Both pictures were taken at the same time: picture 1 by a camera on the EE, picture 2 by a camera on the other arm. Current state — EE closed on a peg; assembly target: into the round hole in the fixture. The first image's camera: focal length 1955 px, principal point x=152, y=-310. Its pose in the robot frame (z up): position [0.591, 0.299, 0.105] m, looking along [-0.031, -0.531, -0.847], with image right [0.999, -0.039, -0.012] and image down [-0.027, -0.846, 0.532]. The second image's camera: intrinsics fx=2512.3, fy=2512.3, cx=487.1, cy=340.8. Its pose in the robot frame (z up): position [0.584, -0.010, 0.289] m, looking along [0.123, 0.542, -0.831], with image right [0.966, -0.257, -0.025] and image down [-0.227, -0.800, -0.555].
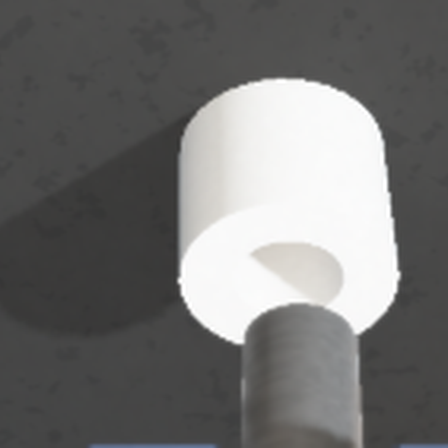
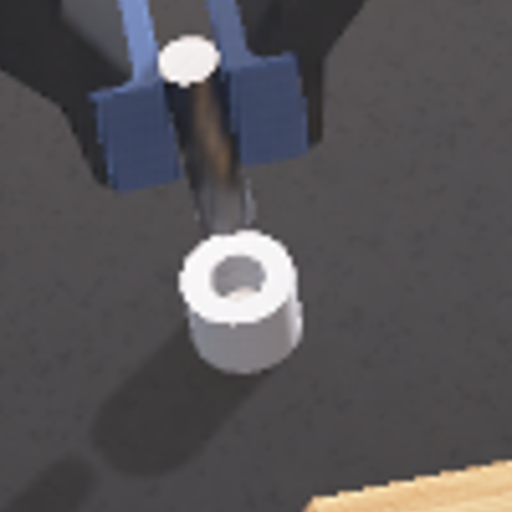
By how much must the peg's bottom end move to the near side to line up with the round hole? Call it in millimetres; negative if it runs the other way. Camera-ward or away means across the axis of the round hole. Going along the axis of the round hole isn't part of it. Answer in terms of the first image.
-4
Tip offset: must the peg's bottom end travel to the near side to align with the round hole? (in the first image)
No
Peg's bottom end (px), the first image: x=300, y=343
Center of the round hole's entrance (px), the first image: x=288, y=279
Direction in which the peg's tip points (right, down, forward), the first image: [0.05, -0.50, 0.87]
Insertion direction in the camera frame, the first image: [0.01, -0.53, 0.85]
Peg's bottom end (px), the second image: x=226, y=214
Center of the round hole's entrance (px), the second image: x=237, y=277
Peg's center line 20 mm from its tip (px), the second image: x=202, y=117
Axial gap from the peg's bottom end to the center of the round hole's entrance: 9 mm
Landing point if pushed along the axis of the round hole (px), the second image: x=233, y=253
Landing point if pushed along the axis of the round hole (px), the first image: x=293, y=239
